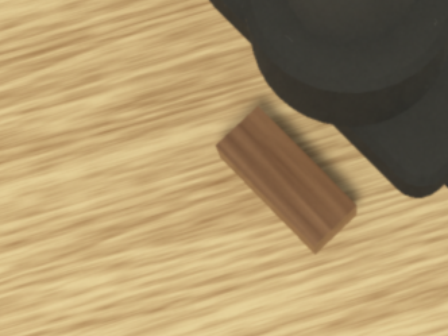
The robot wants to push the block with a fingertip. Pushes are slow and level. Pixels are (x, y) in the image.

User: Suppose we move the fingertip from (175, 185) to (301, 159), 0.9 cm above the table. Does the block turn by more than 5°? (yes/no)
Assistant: yes
